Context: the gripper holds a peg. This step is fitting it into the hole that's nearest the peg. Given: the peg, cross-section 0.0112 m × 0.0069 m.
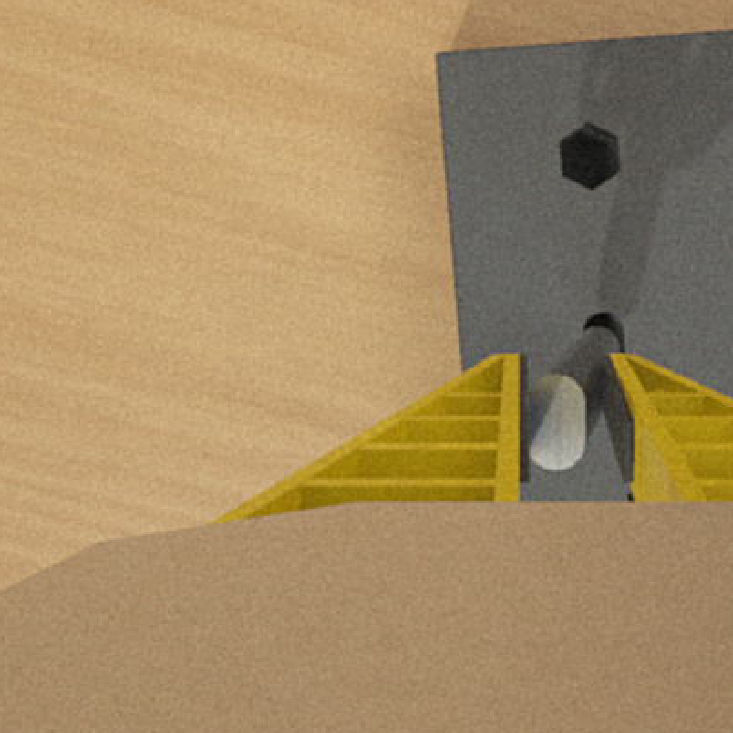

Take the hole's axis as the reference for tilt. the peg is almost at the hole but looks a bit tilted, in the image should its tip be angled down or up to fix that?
its tip should be angled down.

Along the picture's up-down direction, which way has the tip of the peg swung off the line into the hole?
Upward

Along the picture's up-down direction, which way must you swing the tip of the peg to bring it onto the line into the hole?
Downward

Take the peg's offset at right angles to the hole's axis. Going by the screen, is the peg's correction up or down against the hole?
The correction is up on the screen.

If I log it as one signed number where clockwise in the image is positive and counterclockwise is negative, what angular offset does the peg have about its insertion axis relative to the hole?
5°

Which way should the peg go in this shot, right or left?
It should go right.

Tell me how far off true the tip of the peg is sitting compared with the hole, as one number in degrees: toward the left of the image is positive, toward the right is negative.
-11°

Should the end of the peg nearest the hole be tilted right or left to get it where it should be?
left
